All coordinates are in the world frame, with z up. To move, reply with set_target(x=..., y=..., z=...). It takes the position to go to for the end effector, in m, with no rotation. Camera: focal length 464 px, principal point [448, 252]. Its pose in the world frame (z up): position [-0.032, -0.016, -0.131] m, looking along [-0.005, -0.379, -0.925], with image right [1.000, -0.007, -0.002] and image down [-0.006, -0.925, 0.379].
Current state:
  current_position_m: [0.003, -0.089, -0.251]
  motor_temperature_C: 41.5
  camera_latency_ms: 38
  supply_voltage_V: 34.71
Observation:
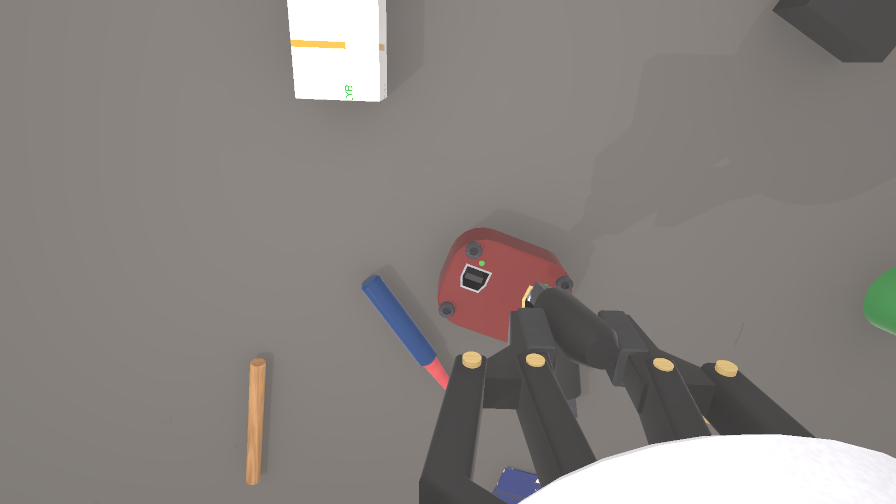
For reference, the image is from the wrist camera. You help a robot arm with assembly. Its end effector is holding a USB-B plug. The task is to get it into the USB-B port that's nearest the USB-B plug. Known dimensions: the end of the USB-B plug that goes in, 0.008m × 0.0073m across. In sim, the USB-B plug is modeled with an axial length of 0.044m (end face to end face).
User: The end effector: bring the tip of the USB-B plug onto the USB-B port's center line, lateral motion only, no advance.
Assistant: set_target(x=0.004, y=-0.097, z=-0.251)
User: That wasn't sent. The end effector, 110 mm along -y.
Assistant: set_target(x=0.003, y=-0.199, z=-0.251)
